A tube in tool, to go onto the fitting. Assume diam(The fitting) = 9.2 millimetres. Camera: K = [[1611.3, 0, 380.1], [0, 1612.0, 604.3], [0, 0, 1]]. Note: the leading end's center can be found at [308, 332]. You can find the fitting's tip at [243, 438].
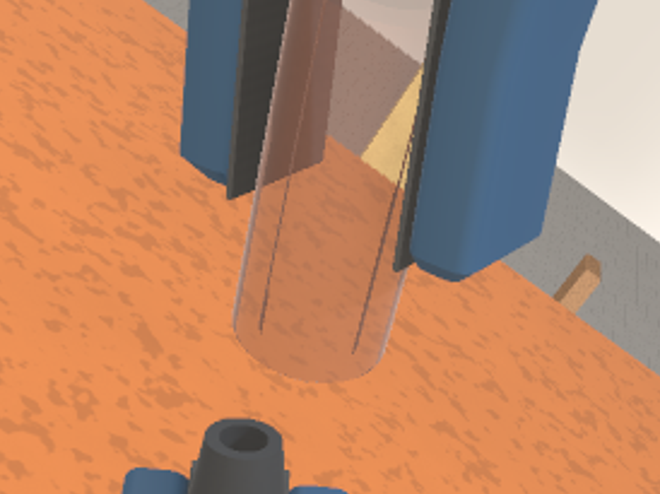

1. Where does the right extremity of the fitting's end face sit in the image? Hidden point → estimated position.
[283, 443]
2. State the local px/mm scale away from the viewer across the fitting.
5.8
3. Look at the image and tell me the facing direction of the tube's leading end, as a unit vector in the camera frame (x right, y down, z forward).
[-0.21, 0.65, 0.73]
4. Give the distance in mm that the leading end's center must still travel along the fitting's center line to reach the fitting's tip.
5 mm
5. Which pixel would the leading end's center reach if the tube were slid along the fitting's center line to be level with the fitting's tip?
[302, 382]
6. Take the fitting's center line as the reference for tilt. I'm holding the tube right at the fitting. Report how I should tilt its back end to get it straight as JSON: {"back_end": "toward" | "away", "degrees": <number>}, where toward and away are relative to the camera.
{"back_end": "away", "degrees": 11}
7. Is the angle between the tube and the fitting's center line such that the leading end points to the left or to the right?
Left
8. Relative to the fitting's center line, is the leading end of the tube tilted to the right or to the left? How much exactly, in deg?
Left, 5°
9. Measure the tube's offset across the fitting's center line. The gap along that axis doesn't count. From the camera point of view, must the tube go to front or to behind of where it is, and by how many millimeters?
To front, 12 mm
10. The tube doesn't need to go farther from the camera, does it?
No, it doesn't.
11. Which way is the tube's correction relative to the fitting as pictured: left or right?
Left
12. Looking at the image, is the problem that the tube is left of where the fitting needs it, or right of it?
It's right of it.
